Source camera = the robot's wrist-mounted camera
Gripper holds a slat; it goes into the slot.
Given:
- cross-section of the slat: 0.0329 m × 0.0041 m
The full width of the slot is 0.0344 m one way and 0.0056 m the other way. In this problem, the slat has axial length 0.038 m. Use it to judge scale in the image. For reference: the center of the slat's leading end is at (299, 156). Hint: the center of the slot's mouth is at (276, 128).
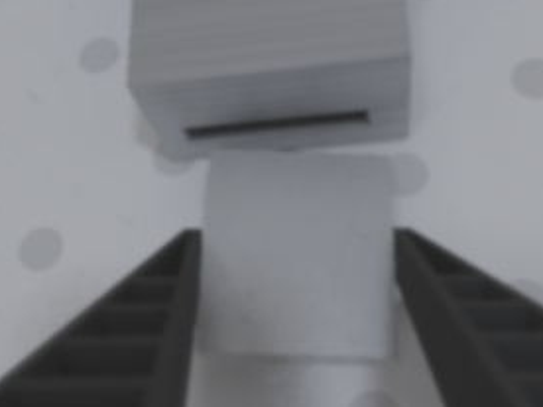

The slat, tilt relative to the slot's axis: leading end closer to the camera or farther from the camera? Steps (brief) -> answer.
If it were straight, the slat would be seen about 62° from end-on
It's seen about 60° from end-on
Its tail end leans 62 - 60 = 2° closer to the camera, so its leading end points farther from the camera
Answer: farther

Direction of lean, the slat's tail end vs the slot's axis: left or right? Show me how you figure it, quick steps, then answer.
Leading end at (299, 156)
30 mm back along its center line: (296, 311)
If it were straight, that would be at (305, 312)
The difference has a component of 8.3 px left
At about 5.89 px/mm, that's 8.3 / 5.89 = 1.4 mm
Its tail end leans asin(1.4 / 30) = 3° that way, so its leading end points right
Answer: left

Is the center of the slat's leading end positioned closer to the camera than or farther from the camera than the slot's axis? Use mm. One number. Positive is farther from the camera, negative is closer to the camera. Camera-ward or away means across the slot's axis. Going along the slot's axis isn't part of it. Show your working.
Leading end at (299, 156), slot at (276, 128)
Gap along the axis ≈ 5.7 mm
Pushed straight in, it lands at (298, 130)
Its miss has a component of 2.6 px farther from the camera
Scale that way ≈ 2.75 px/mm
Offset = 2.6 / 2.75 = 0.9 mm
Answer: 0.9

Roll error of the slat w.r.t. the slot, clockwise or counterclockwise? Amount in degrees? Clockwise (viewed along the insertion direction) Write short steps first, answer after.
Across its leading end, its midline runs from (210, 153) to (387, 160)
Matched to the slot, that would run from (213, 161) to (389, 151)
So it's rolled about 11° clockwise
Answer: 11° clockwise
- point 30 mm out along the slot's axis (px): (279, 279)
